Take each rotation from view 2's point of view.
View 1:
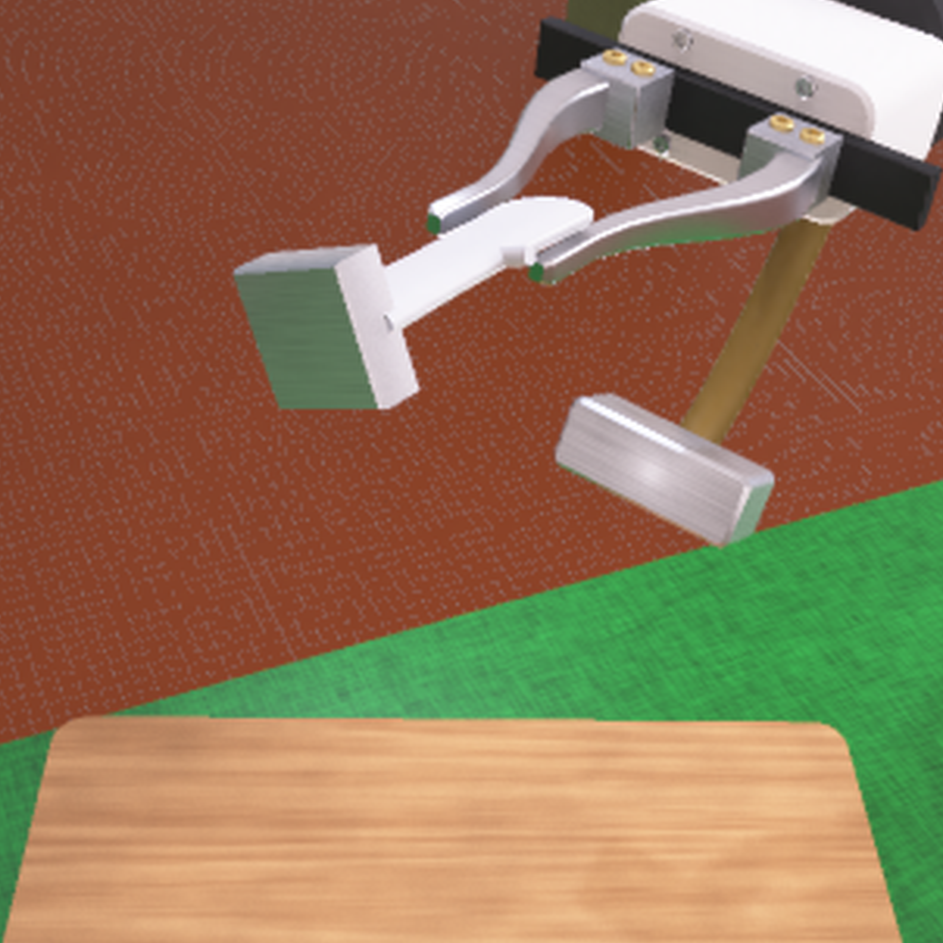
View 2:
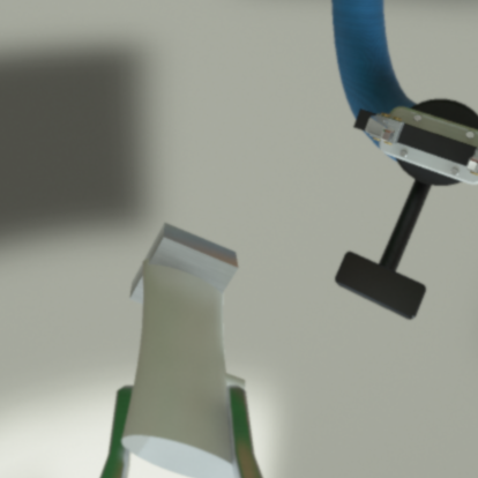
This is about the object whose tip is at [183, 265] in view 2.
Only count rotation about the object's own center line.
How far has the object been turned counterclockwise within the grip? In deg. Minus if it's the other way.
-26
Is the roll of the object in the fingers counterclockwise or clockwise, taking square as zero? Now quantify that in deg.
26° clockwise
